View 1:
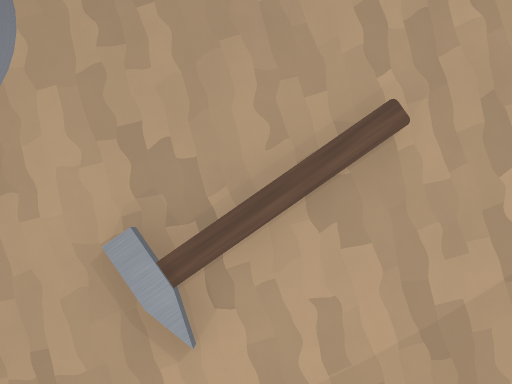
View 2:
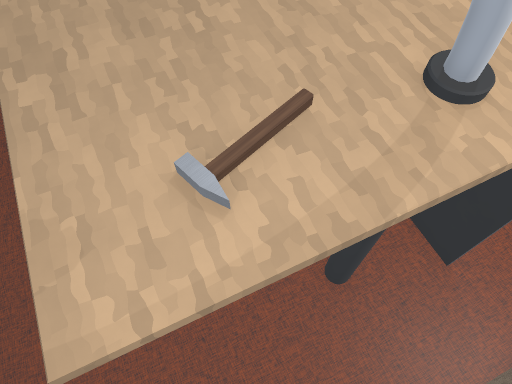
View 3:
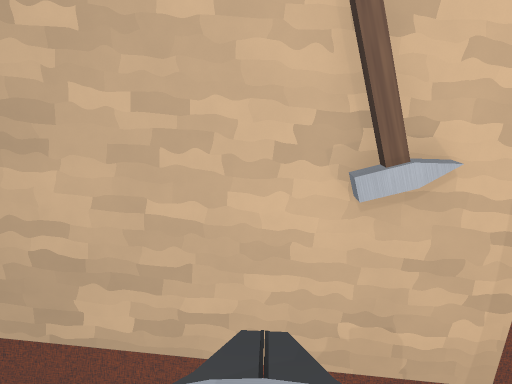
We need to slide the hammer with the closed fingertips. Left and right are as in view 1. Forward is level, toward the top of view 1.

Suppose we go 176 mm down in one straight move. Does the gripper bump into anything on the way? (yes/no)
no
